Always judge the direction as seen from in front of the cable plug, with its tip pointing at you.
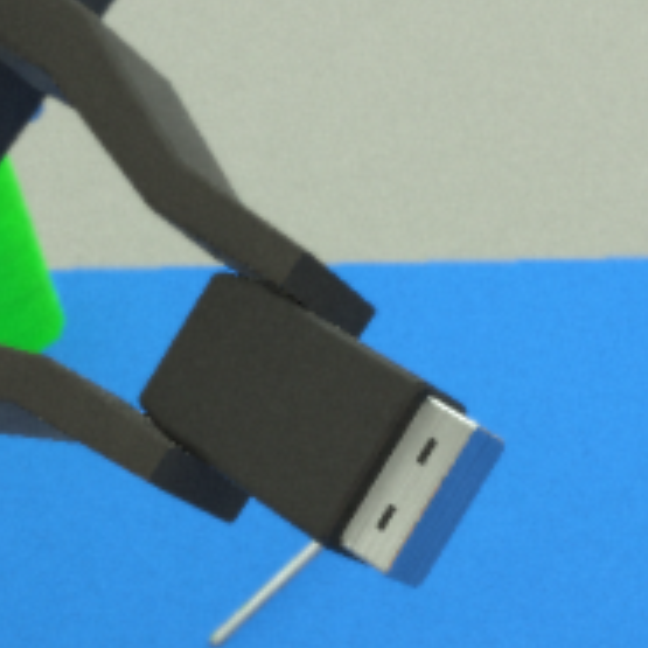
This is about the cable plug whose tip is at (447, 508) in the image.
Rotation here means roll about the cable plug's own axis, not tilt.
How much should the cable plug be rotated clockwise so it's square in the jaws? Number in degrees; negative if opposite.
4.1

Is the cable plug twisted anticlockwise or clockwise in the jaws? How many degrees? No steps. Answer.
anticlockwise, 4.1 degrees
